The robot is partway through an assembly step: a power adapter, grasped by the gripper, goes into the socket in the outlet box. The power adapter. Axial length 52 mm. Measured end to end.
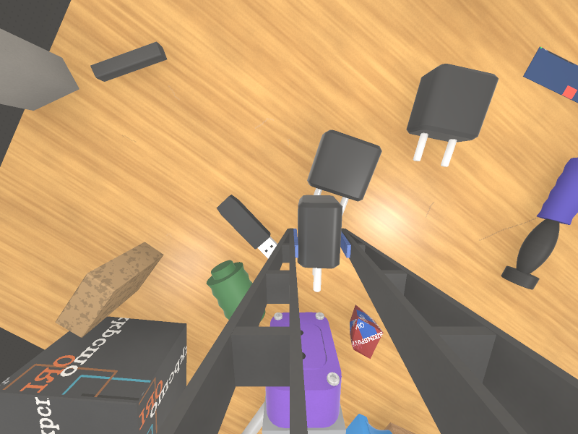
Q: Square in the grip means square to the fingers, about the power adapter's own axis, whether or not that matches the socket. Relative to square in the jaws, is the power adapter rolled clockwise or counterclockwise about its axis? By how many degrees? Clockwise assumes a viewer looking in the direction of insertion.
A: Clockwise, 5 deg
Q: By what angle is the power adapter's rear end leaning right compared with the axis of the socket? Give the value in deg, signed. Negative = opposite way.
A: 0
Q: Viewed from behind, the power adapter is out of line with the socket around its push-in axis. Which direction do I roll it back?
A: Counterclockwise
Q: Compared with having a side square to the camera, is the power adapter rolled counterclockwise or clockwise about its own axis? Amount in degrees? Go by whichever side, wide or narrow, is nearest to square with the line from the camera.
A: Counterclockwise, 3 deg
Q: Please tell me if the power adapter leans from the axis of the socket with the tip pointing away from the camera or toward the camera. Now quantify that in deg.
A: Toward, 1 deg
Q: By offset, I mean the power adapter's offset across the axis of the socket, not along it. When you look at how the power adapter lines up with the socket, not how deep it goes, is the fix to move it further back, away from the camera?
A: No
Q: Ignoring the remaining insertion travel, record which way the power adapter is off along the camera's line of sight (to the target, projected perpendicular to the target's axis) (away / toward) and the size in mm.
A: Away, 6 mm
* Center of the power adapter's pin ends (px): (316, 282)
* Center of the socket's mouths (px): (300, 343)
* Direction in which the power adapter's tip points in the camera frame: [0.00, 0.98, 0.21]
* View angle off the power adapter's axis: 62 deg
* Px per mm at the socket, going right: 1.6
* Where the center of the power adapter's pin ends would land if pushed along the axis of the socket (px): (314, 337)
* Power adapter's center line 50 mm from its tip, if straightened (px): (318, 203)
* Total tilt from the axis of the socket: 1 deg
